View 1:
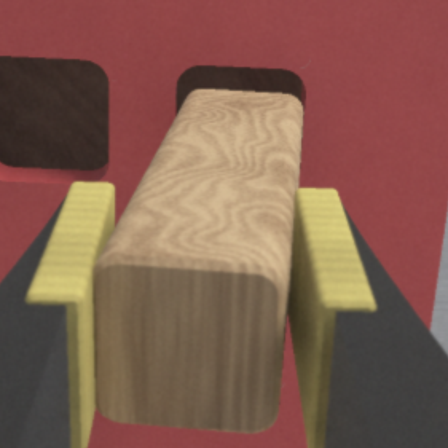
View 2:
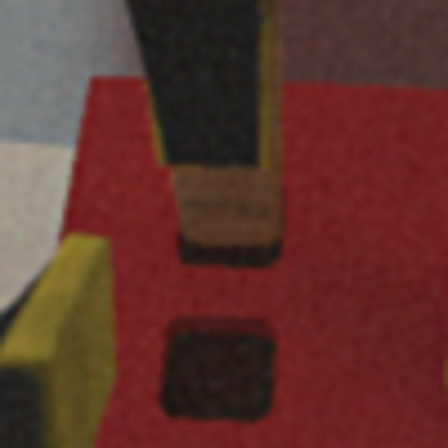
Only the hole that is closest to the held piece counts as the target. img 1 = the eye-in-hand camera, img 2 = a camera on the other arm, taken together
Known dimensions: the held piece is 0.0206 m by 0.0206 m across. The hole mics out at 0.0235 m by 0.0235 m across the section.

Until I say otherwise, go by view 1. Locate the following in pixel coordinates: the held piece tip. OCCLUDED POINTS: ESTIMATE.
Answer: (242, 147)

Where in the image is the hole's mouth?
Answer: (238, 130)

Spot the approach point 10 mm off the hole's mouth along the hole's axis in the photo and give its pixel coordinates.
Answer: (240, 147)

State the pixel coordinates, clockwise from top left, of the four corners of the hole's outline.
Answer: (176, 63), (308, 70), (298, 193), (172, 188)

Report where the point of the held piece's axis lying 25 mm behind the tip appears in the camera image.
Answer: (228, 197)

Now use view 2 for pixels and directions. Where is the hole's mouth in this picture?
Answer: (230, 221)

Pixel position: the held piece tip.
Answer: (233, 201)

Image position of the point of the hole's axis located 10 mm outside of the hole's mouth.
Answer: (228, 196)

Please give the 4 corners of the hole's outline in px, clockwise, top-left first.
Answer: (182, 175), (286, 179), (281, 270), (171, 265)

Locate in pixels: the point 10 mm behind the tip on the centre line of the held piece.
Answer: (231, 179)

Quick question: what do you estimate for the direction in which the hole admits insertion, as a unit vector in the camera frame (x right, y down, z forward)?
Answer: [-0.04, 0.49, 0.87]

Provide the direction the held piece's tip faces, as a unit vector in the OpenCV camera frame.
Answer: [-0.03, 0.40, 0.92]

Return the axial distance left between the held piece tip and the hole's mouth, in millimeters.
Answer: 7.2

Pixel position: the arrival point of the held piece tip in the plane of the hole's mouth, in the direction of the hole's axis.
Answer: (234, 219)

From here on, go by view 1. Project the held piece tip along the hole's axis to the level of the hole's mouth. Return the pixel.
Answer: (241, 135)

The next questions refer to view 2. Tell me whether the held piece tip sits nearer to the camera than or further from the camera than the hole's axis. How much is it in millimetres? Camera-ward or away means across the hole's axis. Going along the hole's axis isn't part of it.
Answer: 0.4 mm further

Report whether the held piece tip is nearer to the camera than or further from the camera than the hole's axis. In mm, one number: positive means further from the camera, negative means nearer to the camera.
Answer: 0.4

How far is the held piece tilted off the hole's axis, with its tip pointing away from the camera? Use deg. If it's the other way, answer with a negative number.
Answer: 6

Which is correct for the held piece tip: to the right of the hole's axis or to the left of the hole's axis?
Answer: Right

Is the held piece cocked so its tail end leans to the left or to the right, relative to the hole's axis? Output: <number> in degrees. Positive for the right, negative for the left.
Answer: -1

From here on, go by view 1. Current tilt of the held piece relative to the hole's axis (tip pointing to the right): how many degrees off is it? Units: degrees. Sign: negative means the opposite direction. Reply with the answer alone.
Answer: 6

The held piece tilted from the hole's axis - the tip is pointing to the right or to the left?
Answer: Right

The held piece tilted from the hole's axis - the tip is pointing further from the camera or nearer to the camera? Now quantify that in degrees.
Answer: 1° further

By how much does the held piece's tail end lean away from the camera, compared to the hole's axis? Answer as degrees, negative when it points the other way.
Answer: -1
